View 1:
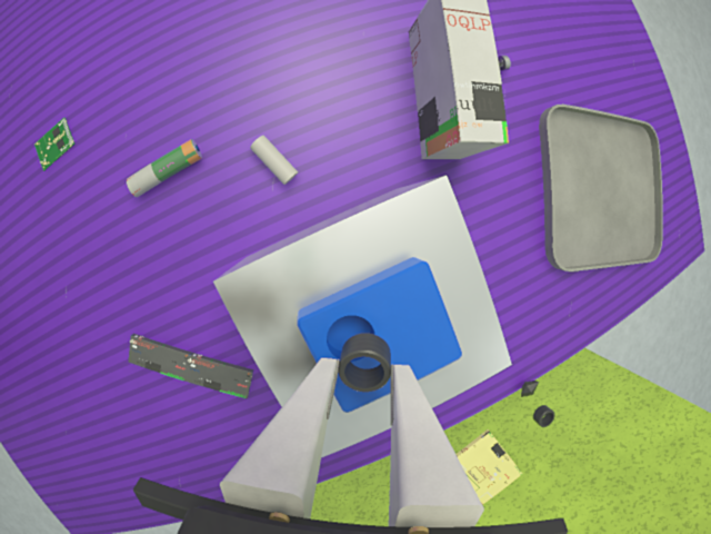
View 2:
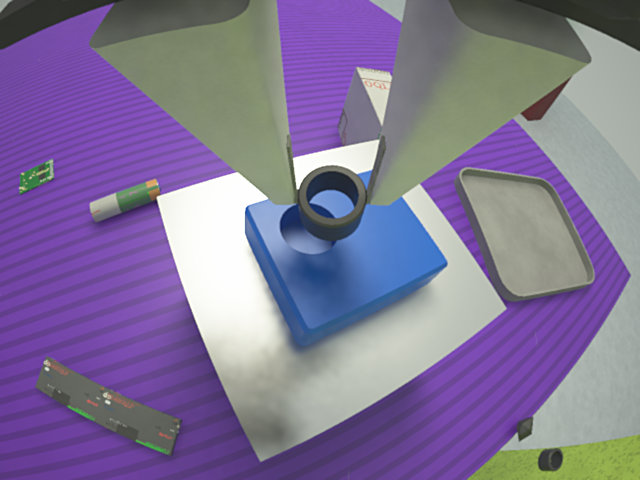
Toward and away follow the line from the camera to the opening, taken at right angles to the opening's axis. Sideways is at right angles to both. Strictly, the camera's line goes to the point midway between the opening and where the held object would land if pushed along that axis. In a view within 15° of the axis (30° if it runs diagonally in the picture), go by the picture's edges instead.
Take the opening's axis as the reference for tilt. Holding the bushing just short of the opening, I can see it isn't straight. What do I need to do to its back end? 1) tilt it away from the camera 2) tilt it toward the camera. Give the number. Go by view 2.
1
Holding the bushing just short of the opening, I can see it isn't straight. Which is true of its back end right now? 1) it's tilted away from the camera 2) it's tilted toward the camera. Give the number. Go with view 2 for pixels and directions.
2
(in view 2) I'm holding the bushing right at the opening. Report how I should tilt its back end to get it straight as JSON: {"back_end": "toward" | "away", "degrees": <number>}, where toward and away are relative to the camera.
{"back_end": "away", "degrees": 16.1}
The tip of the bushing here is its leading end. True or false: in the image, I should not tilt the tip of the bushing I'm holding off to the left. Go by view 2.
False
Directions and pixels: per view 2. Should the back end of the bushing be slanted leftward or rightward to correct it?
It should be slanted rightward.
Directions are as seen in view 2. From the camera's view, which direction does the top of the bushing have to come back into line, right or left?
Right
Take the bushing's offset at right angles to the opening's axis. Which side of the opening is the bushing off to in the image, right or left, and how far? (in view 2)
Right, 6 mm
